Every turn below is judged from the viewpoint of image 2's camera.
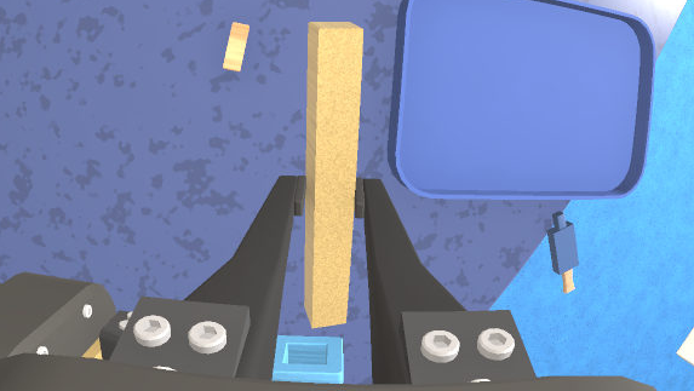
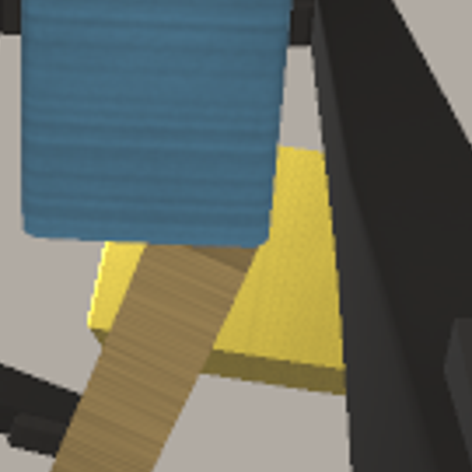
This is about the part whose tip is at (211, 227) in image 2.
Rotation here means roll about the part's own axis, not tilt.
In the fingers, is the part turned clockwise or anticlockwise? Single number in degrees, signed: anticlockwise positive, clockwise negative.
-16
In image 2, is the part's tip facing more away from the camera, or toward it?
Toward
